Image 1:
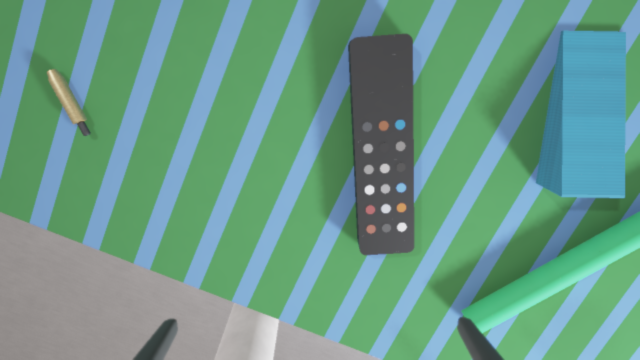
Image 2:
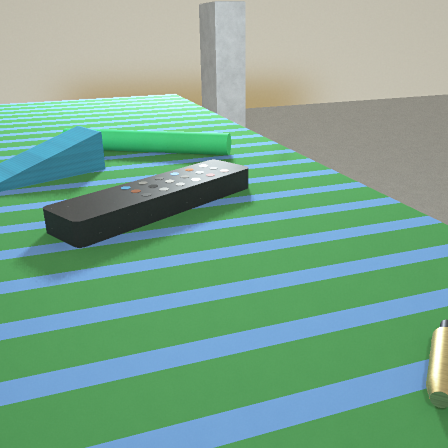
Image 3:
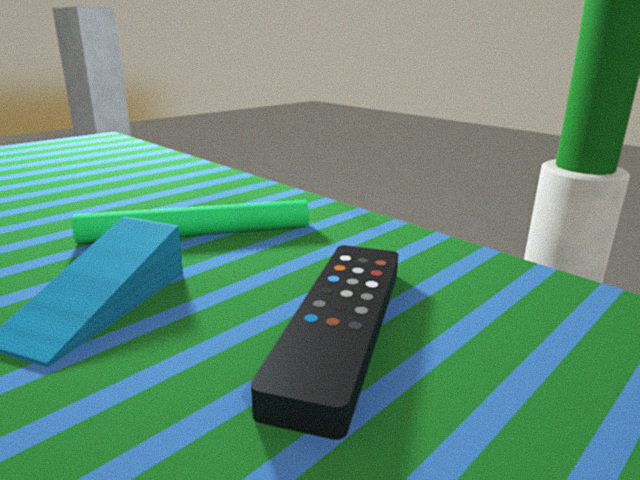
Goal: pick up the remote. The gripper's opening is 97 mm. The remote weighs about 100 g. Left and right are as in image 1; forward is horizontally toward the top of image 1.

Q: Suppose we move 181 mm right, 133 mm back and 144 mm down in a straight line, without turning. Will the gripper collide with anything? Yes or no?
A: No
